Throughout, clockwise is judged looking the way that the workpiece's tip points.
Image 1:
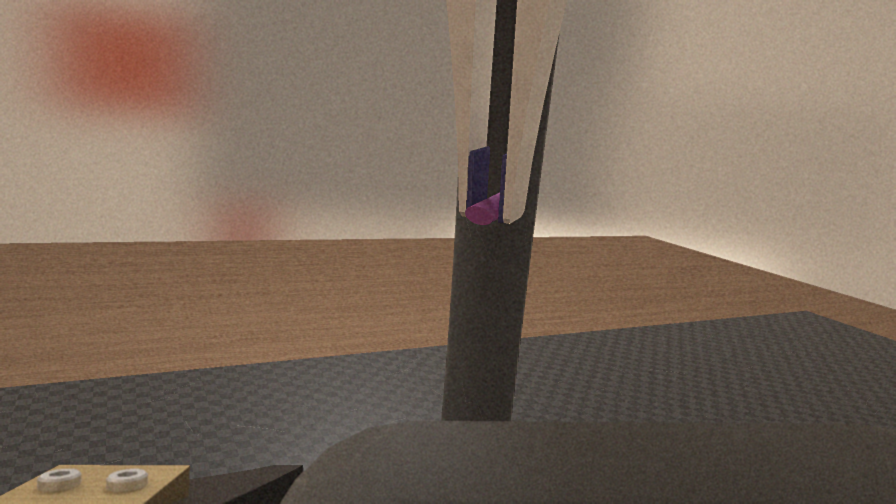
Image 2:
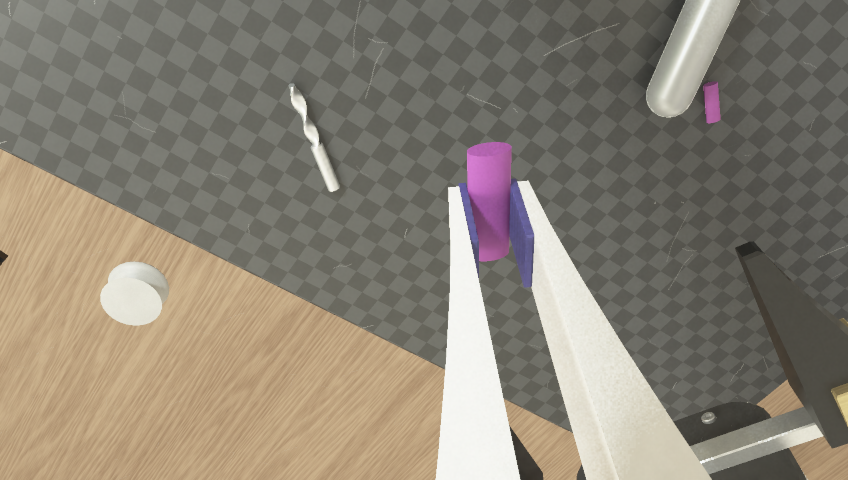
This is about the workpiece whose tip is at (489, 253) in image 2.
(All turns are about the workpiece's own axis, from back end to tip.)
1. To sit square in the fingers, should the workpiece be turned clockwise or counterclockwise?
clockwise
